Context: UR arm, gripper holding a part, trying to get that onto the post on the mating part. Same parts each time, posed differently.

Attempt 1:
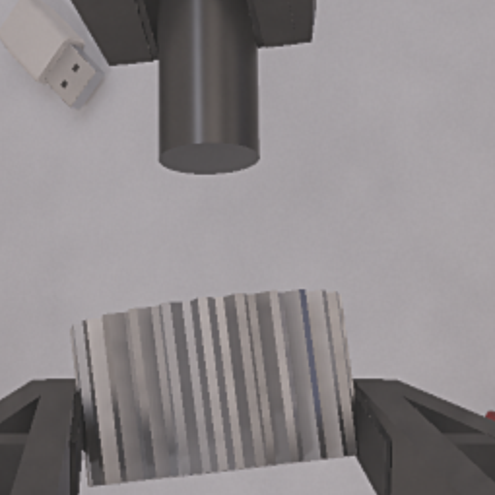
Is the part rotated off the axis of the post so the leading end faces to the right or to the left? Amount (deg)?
left, 6.4 degrees
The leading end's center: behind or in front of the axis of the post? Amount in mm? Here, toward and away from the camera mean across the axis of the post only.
behind, 8.4 mm
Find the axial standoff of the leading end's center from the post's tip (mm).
12.4 mm

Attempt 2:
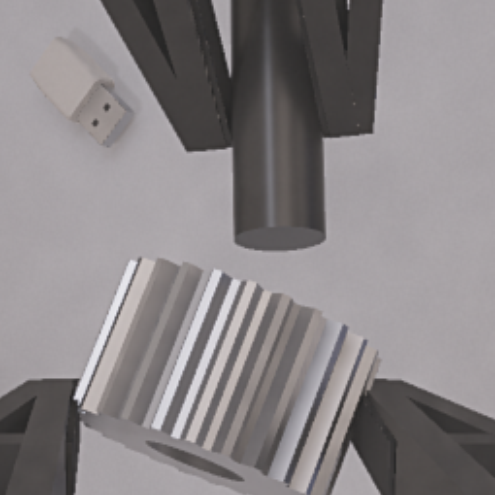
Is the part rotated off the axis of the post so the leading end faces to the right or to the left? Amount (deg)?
right, 21.7 degrees
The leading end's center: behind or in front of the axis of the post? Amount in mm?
in front, 6.4 mm
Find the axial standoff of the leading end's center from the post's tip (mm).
9.1 mm

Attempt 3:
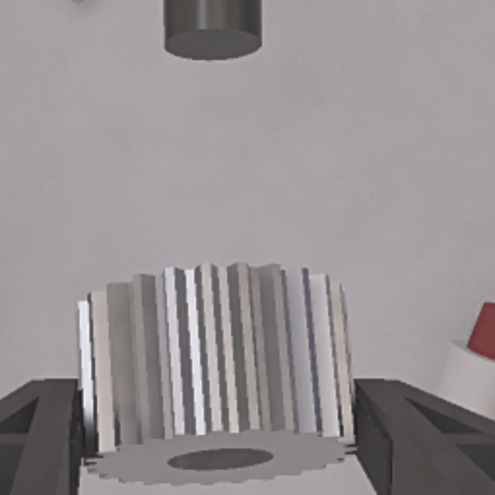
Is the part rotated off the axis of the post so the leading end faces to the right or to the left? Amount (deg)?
left, 3.5 degrees
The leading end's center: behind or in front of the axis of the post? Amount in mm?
behind, 6.6 mm
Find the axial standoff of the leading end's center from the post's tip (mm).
23.4 mm

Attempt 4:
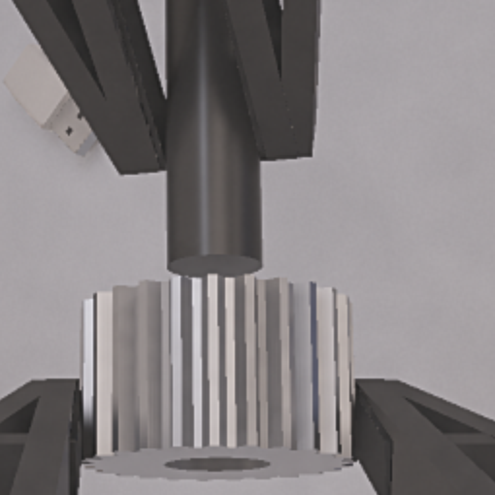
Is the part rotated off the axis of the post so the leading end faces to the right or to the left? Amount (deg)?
0.0 degrees
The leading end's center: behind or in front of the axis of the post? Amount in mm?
0.0 mm
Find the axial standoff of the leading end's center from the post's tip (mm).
4.0 mm

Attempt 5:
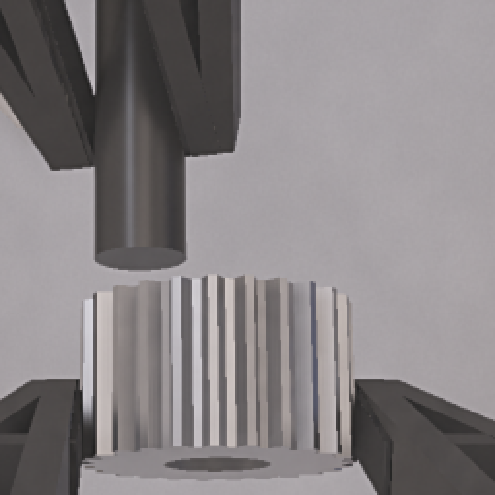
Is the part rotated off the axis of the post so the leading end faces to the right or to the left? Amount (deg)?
0.0 degrees
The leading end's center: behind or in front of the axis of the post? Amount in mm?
in front, 4.7 mm
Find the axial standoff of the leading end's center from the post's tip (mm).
6.1 mm

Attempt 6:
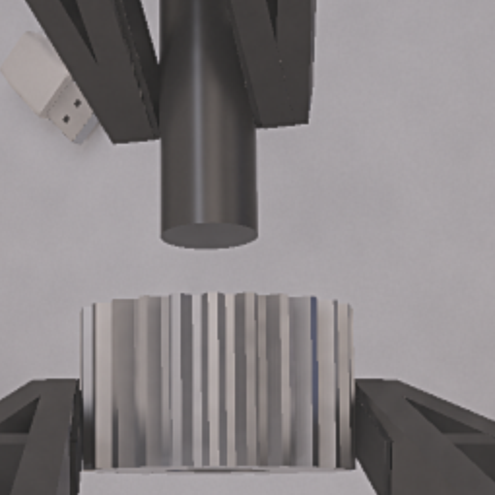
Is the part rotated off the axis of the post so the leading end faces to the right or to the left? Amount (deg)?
right, 0.2 degrees
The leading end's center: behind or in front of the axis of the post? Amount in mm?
behind, 2.6 mm
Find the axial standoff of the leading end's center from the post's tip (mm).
6.6 mm

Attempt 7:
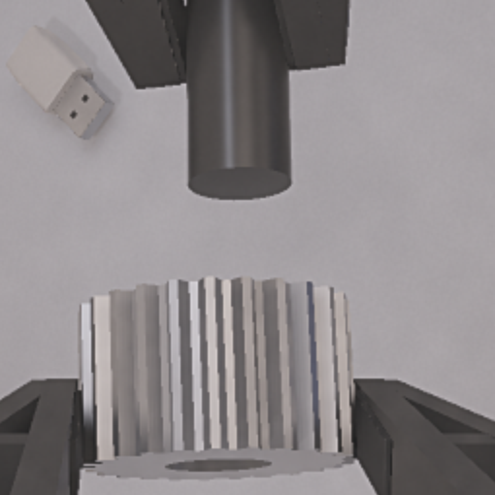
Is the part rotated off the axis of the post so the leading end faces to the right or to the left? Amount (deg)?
left, 1.4 degrees
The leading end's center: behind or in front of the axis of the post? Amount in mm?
behind, 12.3 mm
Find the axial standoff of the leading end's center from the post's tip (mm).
8.1 mm

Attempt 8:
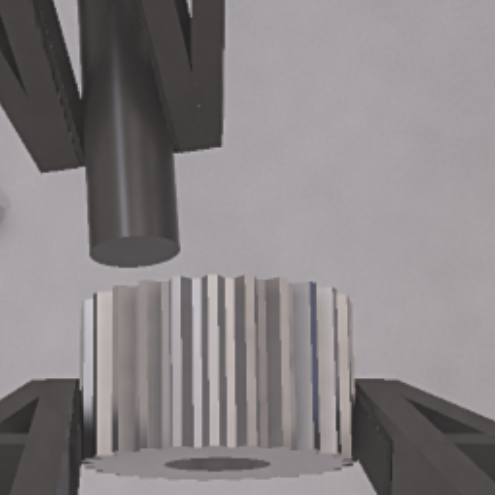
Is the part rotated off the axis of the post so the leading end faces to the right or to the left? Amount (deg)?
right, 3.2 degrees
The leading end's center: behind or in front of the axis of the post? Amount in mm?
in front, 6.1 mm
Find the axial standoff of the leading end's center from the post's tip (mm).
8.4 mm
